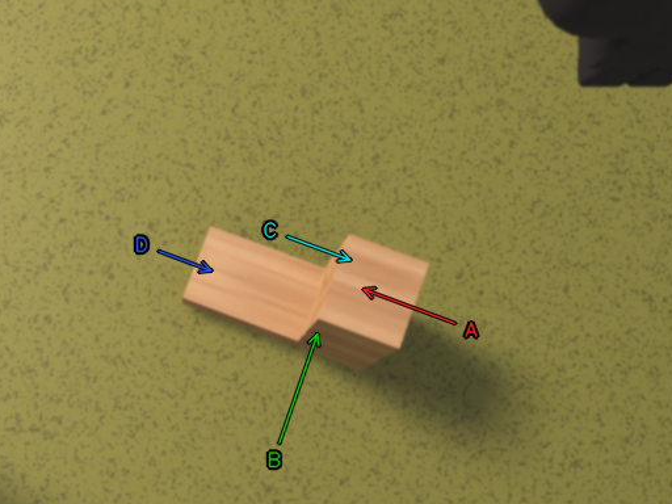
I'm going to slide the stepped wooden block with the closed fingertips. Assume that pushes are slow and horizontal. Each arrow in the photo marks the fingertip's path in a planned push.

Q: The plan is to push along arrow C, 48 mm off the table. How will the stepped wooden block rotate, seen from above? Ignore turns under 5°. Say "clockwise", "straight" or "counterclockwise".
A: clockwise
